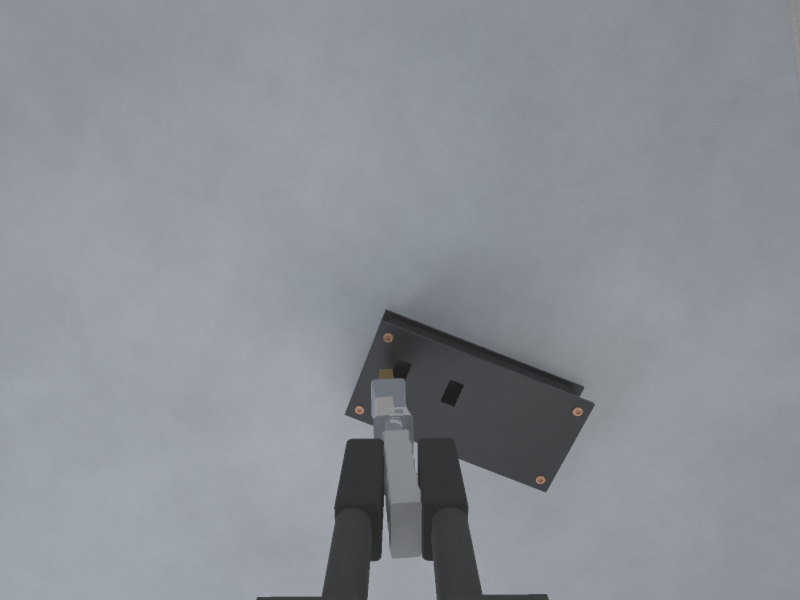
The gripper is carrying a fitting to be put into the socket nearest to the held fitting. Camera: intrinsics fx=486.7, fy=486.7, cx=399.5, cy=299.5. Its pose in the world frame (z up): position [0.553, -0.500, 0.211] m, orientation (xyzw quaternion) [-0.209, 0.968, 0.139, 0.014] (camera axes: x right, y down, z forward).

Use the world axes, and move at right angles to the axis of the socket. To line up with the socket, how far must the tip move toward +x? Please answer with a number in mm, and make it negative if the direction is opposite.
-5.2

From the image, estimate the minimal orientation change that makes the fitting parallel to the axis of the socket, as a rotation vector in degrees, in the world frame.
[-3, 10, 0]

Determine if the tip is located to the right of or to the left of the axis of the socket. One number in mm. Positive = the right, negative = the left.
-5.2

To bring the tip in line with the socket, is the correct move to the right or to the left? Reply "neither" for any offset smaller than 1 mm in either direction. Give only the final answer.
Right

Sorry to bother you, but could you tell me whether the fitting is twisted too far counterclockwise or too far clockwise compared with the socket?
Counterclockwise

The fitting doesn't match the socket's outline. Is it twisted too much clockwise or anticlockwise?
anticlockwise

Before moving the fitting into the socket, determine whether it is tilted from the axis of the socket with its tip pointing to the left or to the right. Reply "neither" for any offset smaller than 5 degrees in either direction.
Left

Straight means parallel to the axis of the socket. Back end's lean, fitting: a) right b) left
a

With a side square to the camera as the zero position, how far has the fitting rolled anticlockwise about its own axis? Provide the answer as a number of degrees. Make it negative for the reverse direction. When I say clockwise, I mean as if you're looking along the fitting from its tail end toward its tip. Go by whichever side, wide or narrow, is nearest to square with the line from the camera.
-6

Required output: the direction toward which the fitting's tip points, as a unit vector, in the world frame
[0.17, 0.05, -0.98]

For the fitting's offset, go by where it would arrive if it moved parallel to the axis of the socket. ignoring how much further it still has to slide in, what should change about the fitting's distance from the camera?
make it farther

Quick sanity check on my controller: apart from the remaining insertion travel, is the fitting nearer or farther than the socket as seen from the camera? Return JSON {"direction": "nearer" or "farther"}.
{"direction": "nearer"}

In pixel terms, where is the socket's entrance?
[400, 373]

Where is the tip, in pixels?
[385, 379]

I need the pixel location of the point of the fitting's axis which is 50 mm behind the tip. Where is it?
[395, 450]

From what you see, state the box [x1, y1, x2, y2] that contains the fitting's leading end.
[379, 368, 391, 390]

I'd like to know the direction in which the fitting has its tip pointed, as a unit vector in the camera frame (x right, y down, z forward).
[-0.09, -0.28, 0.96]

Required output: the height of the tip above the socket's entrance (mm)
11.4 mm

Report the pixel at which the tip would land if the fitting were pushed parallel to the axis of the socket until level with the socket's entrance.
[388, 368]

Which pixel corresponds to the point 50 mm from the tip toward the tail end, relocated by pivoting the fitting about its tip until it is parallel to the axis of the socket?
[367, 447]
